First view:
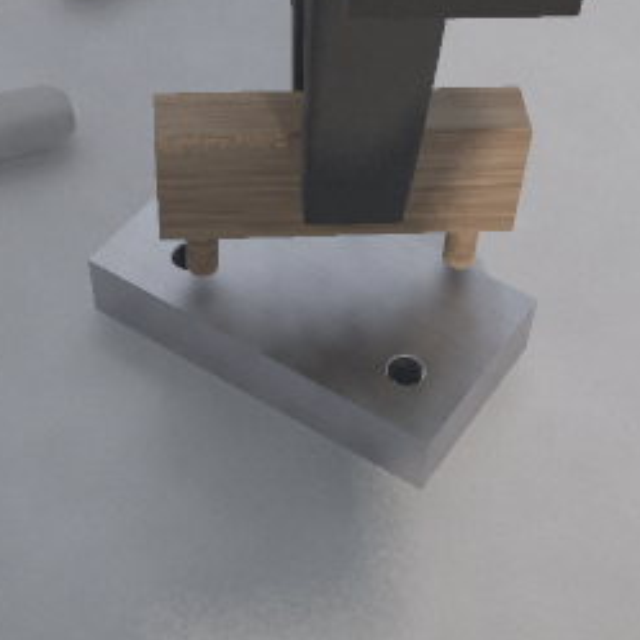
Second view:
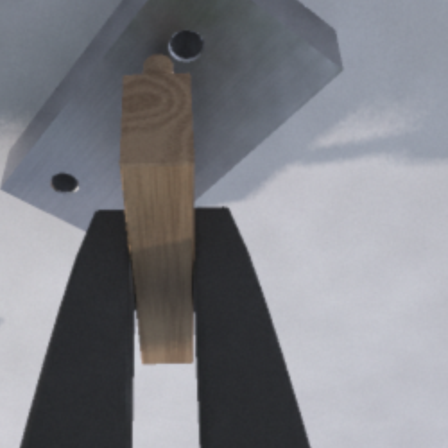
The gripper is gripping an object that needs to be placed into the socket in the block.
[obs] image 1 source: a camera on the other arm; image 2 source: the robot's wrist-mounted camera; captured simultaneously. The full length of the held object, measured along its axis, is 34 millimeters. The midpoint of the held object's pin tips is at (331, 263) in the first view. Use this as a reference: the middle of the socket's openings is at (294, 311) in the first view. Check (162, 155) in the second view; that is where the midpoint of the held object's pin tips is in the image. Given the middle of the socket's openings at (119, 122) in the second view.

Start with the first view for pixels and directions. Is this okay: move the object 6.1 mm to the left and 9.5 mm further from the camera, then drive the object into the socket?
No. That move goes the wrong way. Swing the object's rear end 2.6° nearer to the camera, pivoting on its leading end. Turn it 38.3° clockwise, as seen from its rear end. Shift the object 6.1 mm to the left and 9.5 mm nearer to the camera. Then slide it straight in.
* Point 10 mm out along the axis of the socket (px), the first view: (295, 272)
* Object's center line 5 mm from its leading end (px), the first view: (332, 243)
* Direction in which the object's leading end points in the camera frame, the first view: [-0.04, 0.67, 0.74]
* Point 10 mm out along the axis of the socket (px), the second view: (115, 154)
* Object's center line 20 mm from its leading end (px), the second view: (162, 226)
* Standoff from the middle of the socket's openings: 2.2 mm
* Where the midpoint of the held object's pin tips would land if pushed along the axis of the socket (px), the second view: (162, 148)
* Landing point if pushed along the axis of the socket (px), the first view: (330, 272)
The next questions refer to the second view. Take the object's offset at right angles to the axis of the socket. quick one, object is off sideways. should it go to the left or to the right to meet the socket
to the left
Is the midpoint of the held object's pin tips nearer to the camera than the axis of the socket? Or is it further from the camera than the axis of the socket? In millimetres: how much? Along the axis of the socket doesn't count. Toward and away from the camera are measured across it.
6.1 mm further
